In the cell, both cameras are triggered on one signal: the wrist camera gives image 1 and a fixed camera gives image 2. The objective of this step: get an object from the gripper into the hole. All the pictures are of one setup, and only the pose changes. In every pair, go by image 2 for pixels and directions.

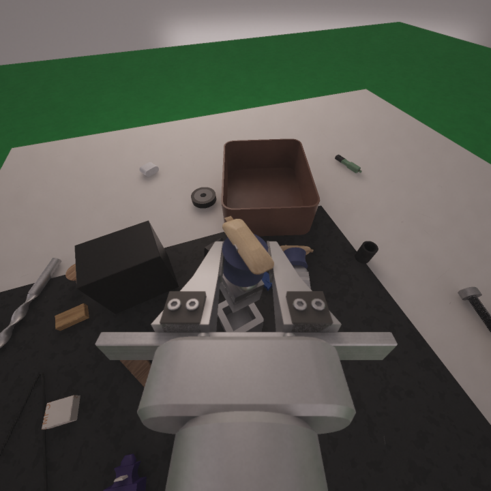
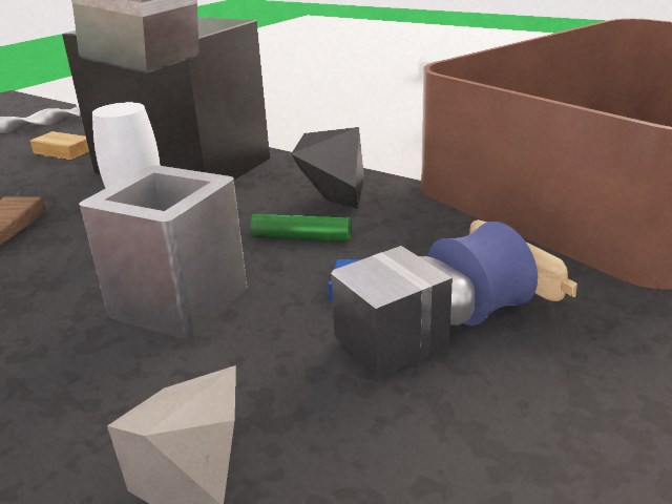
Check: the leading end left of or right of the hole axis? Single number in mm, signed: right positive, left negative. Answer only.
2.0
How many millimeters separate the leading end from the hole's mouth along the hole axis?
44.4 mm

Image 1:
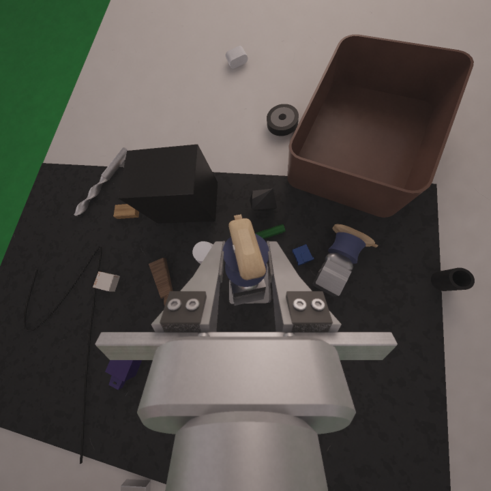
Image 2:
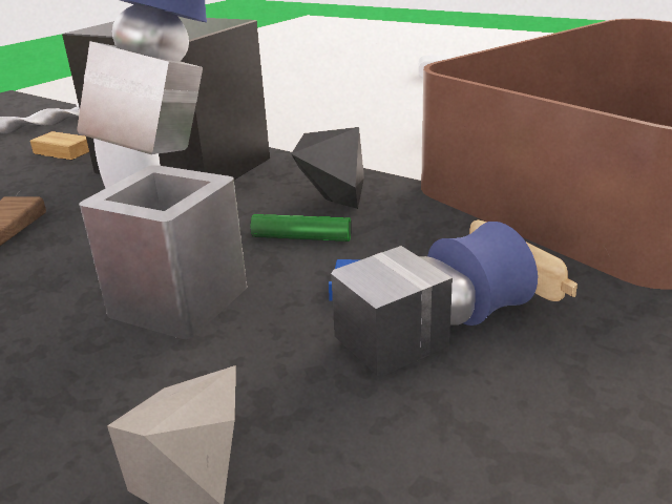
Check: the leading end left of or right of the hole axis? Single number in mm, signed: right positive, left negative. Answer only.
-4.7
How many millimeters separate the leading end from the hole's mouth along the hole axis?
19.4 mm

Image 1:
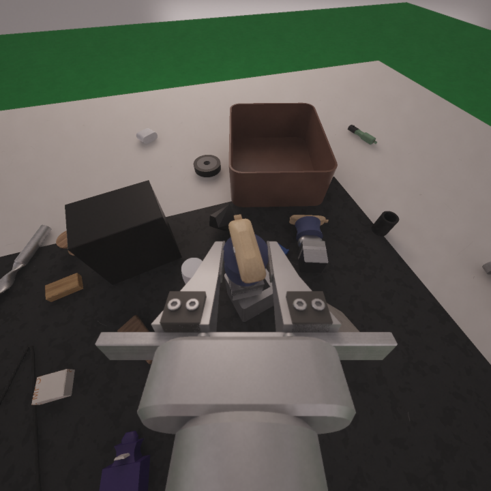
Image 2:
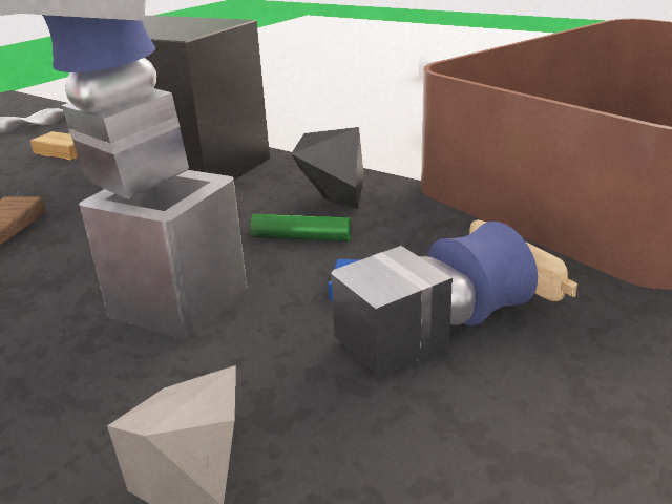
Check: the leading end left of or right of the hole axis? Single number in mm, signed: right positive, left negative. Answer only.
-5.8
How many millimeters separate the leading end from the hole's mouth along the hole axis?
4.1 mm

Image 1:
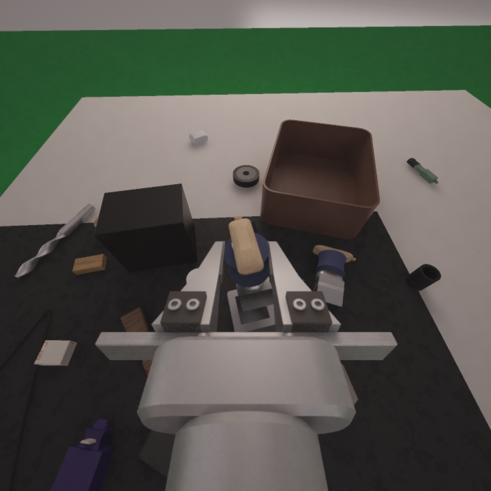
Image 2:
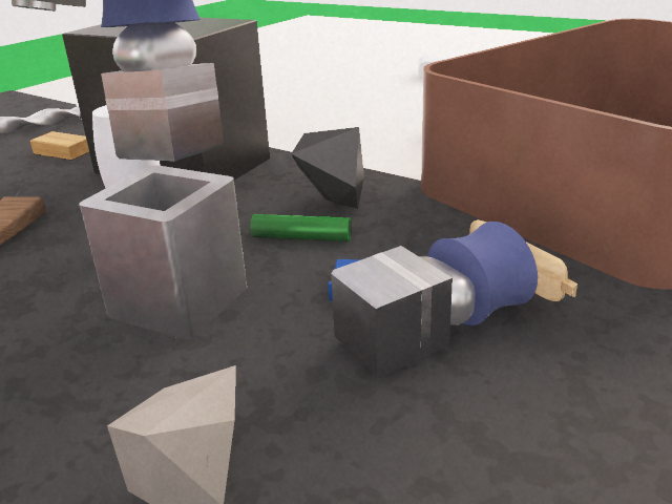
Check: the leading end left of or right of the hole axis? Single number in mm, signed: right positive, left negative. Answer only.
6.4
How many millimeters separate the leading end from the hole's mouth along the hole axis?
12.1 mm
